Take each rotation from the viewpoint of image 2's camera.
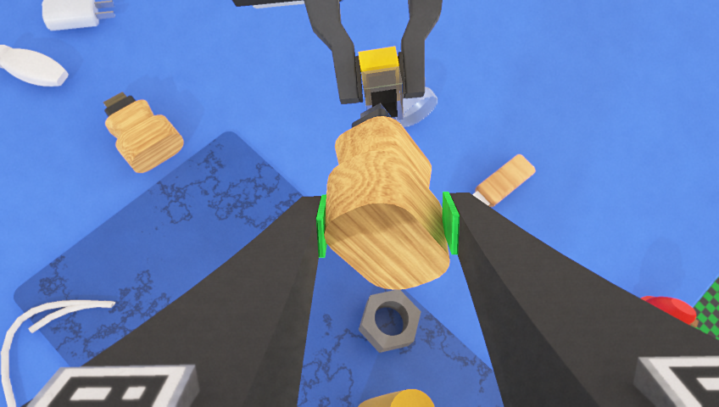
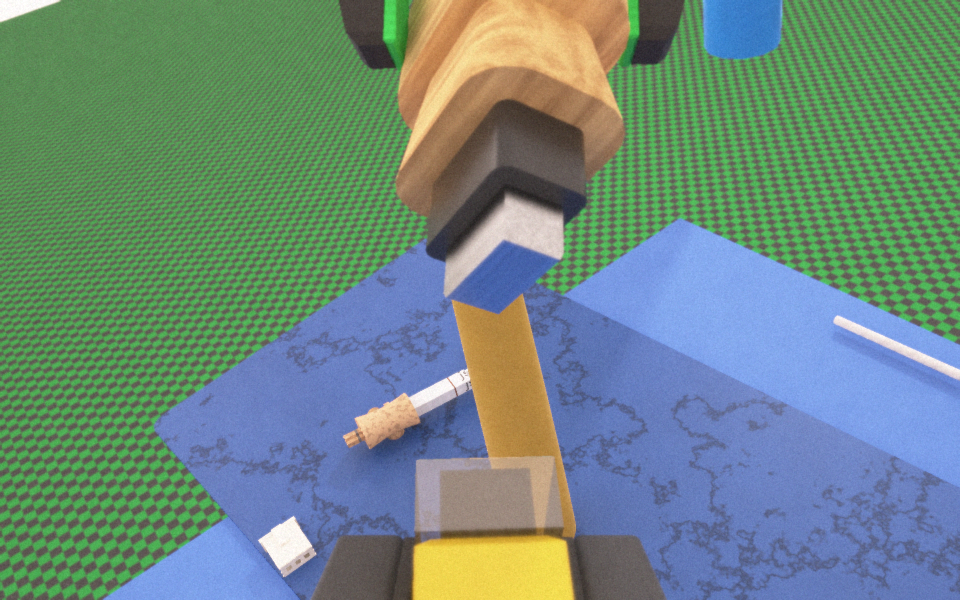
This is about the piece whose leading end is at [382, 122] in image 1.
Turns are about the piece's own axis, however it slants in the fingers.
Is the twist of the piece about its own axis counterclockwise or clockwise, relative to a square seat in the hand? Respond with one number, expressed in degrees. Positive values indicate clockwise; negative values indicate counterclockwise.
31.9

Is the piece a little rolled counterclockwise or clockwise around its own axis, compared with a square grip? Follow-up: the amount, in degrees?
clockwise, 31.9 deg
